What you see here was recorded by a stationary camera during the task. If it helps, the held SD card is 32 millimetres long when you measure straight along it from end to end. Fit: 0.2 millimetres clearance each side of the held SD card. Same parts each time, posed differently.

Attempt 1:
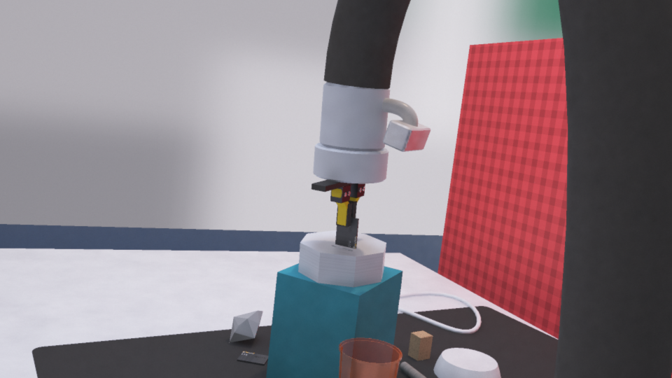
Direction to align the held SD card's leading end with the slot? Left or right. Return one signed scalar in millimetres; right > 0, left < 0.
-4
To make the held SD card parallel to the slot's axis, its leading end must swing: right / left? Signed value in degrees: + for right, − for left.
0.0
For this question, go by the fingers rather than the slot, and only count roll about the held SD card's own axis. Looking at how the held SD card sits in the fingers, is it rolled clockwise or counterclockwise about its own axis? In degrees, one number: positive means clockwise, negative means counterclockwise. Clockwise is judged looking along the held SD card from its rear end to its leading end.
0.0
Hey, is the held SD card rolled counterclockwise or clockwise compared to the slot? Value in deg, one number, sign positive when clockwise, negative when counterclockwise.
-2.3
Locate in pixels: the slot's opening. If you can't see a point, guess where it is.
x=342, y=247

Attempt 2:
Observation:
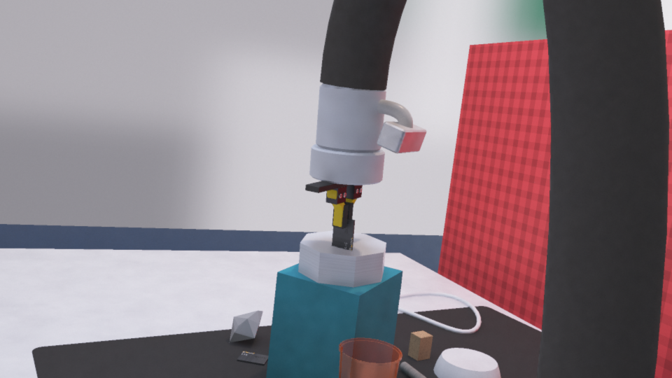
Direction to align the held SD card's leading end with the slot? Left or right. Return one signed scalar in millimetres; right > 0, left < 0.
0
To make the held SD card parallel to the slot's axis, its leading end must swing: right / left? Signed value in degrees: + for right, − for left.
0.0
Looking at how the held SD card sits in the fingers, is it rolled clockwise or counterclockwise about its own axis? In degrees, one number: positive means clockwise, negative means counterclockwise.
0.0
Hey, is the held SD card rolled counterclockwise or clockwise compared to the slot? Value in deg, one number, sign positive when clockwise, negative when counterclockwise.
0.0
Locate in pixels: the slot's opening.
x=342, y=247

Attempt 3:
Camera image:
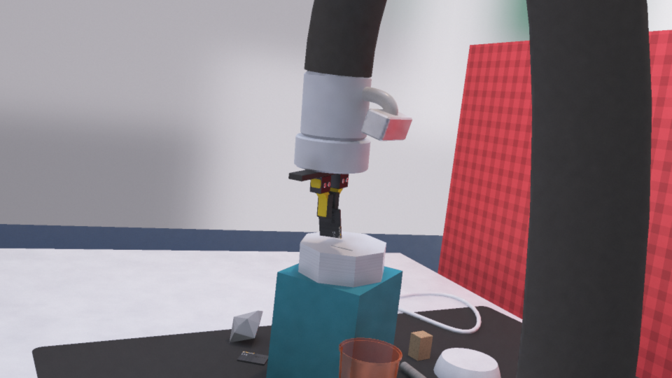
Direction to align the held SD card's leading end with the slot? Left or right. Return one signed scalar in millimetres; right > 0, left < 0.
13
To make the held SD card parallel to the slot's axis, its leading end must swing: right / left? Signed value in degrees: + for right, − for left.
-6.4
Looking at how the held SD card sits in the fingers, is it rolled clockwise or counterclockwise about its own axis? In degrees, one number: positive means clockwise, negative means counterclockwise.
-8.7
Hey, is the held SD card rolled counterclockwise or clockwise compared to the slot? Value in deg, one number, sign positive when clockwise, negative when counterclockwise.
-8.8
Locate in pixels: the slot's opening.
x=342, y=247
